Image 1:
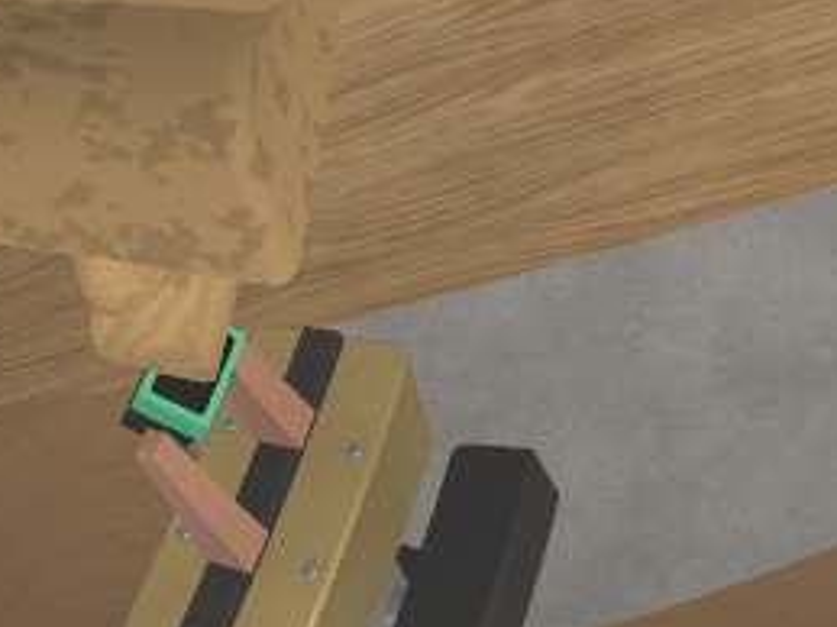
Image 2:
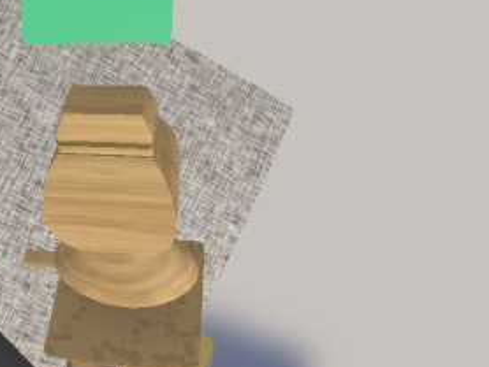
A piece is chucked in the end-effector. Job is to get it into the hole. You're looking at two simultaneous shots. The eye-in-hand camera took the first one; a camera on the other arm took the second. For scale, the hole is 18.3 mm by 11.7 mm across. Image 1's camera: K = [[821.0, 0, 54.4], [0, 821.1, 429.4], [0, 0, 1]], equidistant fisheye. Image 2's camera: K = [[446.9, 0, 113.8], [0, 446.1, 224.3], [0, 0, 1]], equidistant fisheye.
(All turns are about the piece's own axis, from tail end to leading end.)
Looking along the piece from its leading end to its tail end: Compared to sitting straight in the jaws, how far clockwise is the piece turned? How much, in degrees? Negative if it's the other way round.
-16
